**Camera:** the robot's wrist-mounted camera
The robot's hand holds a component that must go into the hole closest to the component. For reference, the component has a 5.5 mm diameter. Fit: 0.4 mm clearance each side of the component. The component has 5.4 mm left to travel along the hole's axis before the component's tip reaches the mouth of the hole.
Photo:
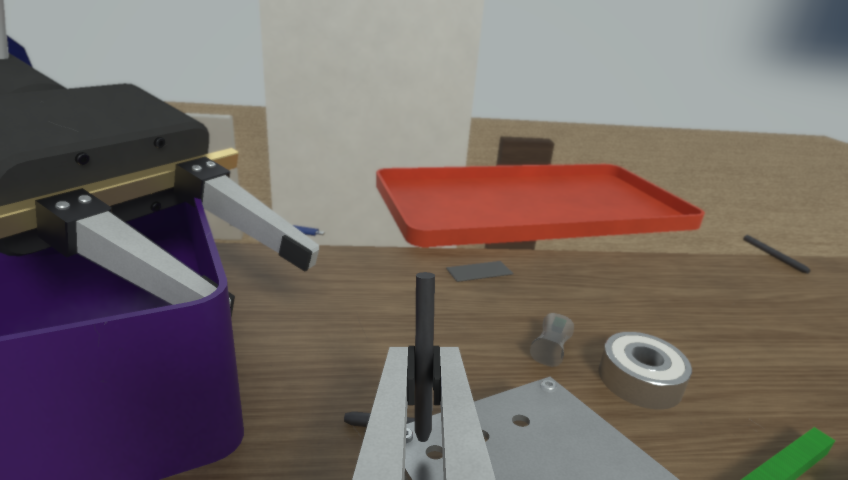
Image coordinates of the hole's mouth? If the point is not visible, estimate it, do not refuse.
(435, 452)
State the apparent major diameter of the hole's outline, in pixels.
20 px
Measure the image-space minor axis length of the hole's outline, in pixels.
14 px
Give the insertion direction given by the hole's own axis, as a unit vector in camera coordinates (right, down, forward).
[-0.02, 0.94, 0.34]
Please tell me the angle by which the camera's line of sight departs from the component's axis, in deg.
53.0°
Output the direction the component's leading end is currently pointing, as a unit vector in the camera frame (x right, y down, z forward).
[-0.01, 0.96, 0.27]
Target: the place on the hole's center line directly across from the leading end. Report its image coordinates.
(435, 438)
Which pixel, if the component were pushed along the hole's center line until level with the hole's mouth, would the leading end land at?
(422, 452)
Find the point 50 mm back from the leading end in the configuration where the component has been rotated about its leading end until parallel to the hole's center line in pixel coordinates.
(425, 295)
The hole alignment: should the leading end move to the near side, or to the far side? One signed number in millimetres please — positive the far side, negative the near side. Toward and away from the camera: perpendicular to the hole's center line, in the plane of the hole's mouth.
0
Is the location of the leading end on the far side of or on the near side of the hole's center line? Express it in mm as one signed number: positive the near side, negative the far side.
0
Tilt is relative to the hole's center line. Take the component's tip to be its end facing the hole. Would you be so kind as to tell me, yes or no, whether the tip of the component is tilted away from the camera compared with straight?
No
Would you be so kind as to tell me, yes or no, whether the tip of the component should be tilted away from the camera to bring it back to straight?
Yes
